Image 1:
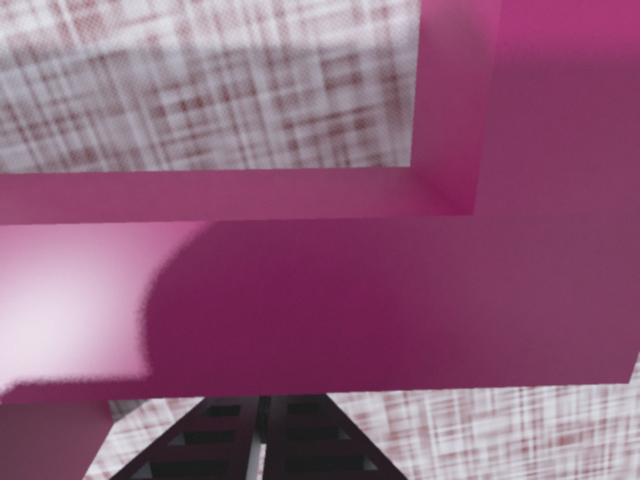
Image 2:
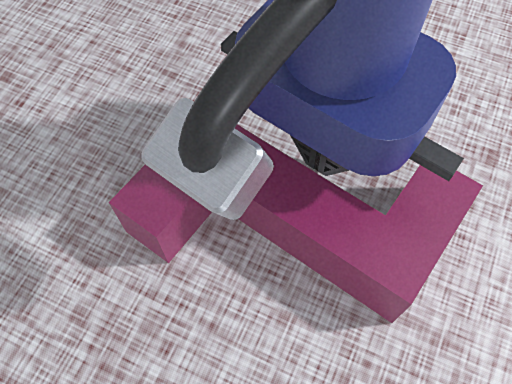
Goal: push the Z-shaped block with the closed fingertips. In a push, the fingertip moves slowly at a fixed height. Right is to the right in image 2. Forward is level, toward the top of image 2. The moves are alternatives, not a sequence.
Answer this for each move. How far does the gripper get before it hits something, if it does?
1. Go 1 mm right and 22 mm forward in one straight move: All the way
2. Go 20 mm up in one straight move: All the way
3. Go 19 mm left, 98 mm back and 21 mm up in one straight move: About 16 mm
